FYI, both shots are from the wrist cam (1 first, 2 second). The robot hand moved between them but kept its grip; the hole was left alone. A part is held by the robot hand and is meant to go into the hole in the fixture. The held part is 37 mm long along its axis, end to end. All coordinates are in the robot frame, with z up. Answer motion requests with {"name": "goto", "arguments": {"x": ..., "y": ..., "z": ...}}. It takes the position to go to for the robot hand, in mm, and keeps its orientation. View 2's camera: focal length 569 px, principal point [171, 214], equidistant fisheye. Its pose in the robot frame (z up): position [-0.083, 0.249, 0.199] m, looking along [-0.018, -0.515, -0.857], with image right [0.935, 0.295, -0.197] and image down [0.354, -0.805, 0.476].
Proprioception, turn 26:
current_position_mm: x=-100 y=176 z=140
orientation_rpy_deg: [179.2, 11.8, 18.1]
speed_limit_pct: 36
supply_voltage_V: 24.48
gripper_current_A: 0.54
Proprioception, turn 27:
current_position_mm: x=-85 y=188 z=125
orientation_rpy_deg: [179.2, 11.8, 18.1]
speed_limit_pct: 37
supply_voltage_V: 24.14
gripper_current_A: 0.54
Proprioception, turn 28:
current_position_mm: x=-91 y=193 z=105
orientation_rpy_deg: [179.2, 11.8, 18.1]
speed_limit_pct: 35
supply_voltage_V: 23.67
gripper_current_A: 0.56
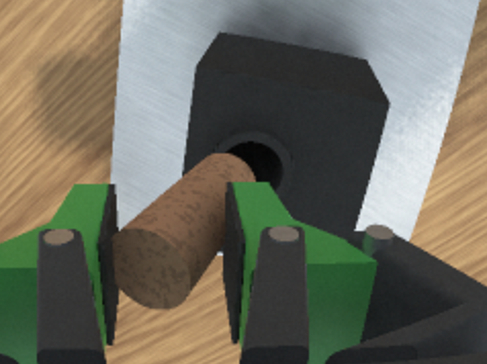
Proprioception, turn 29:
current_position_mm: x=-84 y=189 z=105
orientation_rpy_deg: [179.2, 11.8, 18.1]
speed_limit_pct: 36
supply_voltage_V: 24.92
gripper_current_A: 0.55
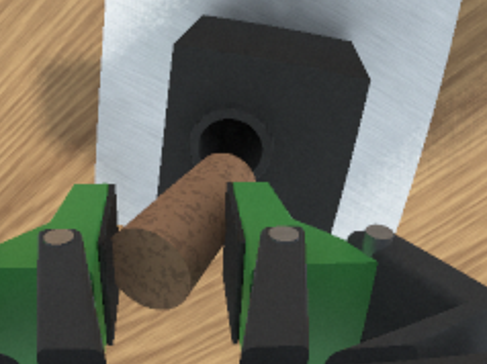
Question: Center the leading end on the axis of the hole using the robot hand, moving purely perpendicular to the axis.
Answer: {"name": "goto", "arguments": {"x": -85, "y": 189, "z": 105}}

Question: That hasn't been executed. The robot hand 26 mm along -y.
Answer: {"name": "goto", "arguments": {"x": -84, "y": 163, "z": 105}}
